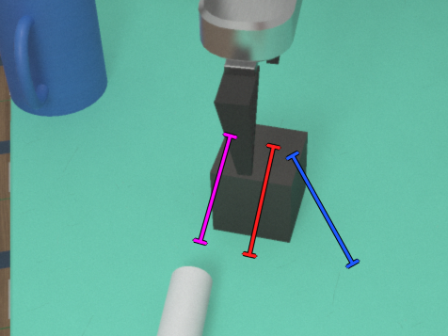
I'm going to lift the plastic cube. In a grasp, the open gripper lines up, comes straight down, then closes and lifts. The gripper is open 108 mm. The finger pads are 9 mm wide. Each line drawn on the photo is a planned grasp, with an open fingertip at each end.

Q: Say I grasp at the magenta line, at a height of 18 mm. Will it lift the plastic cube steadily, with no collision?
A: No
